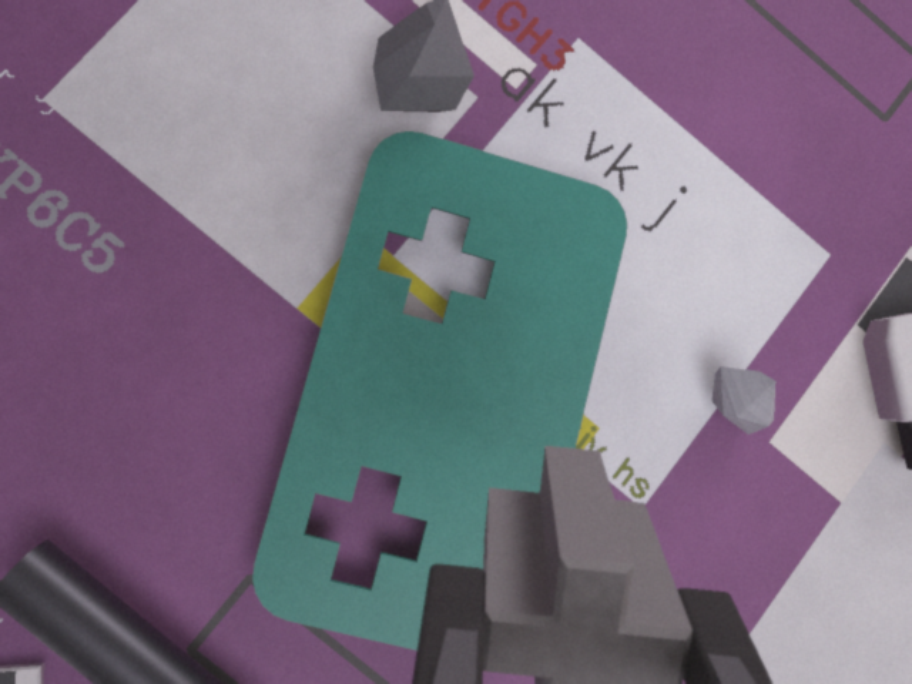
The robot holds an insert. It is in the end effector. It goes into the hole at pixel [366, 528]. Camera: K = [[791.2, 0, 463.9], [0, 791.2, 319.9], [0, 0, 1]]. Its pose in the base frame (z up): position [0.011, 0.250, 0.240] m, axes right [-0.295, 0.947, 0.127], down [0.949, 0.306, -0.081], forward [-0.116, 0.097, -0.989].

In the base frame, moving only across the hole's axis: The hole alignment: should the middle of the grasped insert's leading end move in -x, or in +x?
+x

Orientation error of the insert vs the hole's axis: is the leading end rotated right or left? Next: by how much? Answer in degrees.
Right, 9°
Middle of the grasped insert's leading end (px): (562, 516)

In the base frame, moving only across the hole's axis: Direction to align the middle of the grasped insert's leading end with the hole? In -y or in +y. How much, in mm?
-y, 34.7 mm

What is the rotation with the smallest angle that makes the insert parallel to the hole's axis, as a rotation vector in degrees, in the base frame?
[-3, -21, 0]

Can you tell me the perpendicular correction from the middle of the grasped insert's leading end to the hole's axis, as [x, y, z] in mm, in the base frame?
[24.2, -34.7, 0.0]

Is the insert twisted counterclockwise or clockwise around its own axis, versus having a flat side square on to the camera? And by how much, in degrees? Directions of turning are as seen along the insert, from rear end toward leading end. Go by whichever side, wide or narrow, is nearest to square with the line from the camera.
Clockwise, 15°

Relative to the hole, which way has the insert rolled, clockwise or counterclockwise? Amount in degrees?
Counterclockwise, 11°

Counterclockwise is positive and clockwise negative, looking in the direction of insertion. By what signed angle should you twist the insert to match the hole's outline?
-11°
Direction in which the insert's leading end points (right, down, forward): [0.04, -0.25, 0.97]
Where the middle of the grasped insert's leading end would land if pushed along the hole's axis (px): (506, 479)

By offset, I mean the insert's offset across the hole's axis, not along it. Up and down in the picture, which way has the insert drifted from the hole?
Up
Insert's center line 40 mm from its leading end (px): (582, 639)

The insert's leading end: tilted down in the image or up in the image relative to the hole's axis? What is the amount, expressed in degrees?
Up, 19°
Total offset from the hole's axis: 42.3 mm
